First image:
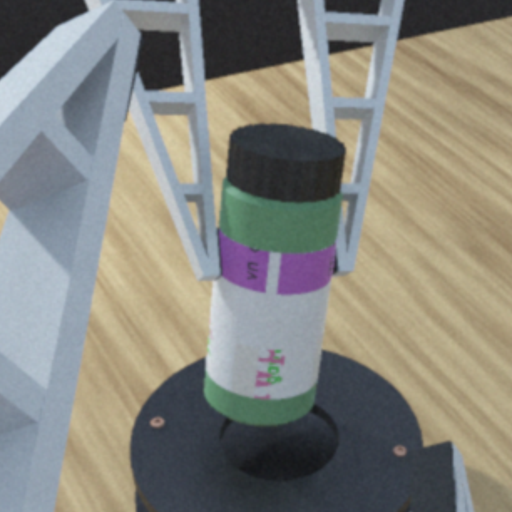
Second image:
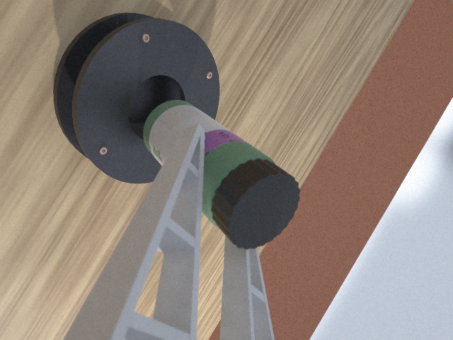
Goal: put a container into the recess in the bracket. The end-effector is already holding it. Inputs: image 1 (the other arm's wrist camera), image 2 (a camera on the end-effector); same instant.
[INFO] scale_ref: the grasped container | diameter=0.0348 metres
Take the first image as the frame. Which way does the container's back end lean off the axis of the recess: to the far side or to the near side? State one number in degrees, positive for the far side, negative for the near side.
12
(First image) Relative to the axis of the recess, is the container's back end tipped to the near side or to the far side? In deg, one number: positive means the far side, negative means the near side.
12
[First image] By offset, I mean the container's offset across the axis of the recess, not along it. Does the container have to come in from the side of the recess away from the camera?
Yes
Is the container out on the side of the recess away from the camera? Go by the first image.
Yes
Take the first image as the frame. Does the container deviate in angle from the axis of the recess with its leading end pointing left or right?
Left
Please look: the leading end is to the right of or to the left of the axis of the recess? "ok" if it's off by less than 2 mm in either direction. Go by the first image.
Left
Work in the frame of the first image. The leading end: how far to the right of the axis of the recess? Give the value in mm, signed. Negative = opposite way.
-6.8
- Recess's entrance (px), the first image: (279, 436)
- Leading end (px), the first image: (258, 399)
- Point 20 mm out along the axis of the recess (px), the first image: (280, 390)
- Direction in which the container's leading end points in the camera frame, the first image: [-0.13, 0.88, 0.45]
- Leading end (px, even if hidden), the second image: (172, 129)
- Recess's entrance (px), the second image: (158, 109)
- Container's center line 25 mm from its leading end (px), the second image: (192, 147)
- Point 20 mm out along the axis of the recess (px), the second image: (180, 120)
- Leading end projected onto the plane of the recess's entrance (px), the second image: (158, 121)
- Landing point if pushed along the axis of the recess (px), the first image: (258, 429)
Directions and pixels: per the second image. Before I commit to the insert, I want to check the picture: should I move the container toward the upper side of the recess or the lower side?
Move it toward the upper side in the picture.
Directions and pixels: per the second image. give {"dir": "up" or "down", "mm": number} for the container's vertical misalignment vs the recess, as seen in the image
{"dir": "down", "mm": 6.3}
